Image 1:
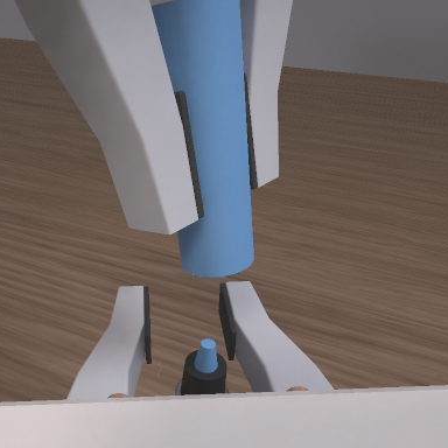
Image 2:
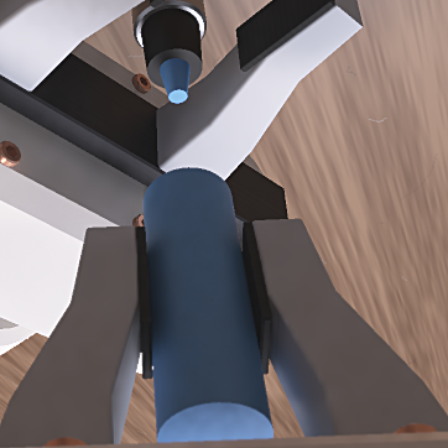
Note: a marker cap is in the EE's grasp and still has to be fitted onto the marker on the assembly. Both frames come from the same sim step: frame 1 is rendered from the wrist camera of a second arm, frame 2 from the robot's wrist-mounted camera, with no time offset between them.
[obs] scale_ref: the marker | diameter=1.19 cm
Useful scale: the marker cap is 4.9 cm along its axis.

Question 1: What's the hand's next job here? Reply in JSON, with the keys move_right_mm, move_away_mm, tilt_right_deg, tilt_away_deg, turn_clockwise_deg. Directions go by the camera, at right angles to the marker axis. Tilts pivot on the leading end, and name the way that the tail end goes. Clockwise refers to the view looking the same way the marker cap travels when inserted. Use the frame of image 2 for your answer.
{"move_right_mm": 0.5, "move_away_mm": -0.1, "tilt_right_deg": 0, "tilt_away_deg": 13, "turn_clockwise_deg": 0}
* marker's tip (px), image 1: (208, 343)
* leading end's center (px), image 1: (217, 261)
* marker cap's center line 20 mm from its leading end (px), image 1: (208, 169)
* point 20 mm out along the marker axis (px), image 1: (216, 278)
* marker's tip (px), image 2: (177, 96)
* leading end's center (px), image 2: (187, 201)
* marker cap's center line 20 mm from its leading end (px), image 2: (196, 283)
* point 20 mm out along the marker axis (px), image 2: (187, 179)
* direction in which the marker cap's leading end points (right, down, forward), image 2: [-0.02, -0.65, 0.76]
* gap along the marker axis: 24.8 mm
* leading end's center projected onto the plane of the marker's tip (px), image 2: (175, 97)
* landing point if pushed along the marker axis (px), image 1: (207, 344)
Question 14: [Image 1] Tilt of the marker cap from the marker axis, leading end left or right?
right
